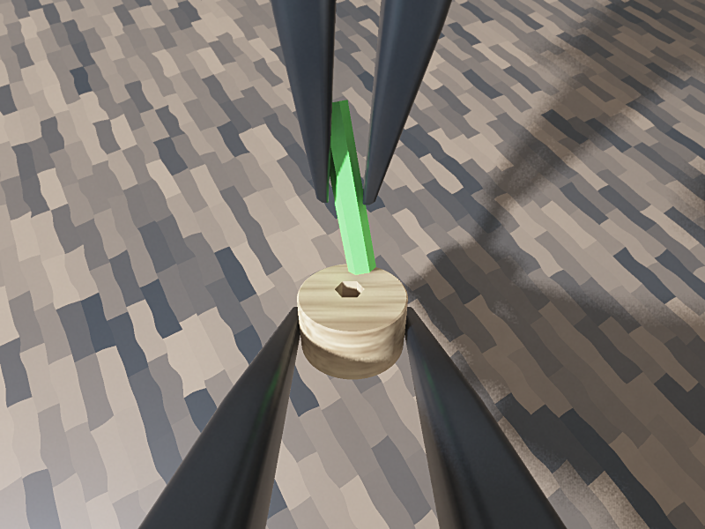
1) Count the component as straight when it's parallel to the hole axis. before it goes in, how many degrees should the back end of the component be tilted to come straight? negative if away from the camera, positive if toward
+12°
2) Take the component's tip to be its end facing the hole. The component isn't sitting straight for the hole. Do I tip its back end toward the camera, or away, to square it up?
Toward
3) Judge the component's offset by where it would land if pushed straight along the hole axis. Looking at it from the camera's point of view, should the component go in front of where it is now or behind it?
front
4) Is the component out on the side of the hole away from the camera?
Yes
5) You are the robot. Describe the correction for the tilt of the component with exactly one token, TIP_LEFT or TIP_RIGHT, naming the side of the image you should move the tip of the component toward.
TIP_LEFT
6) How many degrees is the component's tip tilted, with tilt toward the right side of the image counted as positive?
10°
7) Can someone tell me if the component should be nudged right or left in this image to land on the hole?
It should be nudged left.
